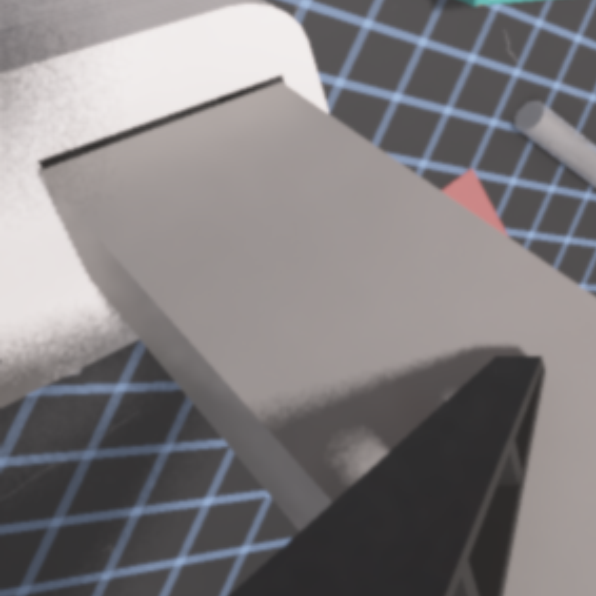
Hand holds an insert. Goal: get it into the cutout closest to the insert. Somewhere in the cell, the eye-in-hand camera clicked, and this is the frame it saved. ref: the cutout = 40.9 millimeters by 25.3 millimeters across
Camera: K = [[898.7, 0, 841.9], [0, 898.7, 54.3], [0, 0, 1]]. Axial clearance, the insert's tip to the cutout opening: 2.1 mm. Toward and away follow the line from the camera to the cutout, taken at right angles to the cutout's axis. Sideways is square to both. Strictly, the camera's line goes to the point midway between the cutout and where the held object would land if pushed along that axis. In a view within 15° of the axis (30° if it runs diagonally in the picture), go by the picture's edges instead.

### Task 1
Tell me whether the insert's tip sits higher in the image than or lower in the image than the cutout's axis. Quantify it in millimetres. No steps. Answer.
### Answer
lower, 1.0 mm
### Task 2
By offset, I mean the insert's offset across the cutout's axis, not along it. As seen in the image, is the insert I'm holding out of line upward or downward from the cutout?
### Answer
downward
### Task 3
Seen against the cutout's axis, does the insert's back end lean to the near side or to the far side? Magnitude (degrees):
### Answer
far side, 2°
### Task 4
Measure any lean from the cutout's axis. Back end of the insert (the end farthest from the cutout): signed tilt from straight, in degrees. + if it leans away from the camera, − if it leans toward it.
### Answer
2°
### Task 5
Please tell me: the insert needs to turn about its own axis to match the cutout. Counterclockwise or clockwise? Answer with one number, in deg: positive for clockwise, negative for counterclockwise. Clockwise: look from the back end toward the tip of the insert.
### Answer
0
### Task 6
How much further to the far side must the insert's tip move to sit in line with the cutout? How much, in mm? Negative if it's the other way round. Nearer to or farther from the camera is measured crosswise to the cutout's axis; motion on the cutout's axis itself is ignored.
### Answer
0.4
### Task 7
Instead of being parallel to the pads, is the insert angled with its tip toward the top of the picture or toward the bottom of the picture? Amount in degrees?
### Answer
up, 2°
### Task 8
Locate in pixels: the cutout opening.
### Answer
(191, 168)
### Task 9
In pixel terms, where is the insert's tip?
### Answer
(189, 174)
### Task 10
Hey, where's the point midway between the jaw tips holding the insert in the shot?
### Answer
(537, 438)
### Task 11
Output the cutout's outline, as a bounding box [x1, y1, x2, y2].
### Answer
[37, 74, 313, 272]
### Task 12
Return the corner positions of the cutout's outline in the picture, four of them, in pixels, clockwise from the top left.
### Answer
(37, 160), (282, 74), (313, 174), (91, 272)
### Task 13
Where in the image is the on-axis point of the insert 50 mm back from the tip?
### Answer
(314, 287)
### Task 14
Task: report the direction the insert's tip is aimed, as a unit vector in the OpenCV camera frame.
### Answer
[-0.80, -0.31, 0.52]
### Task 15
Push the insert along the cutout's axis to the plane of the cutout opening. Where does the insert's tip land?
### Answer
(185, 170)
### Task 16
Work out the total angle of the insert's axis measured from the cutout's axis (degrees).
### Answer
2°
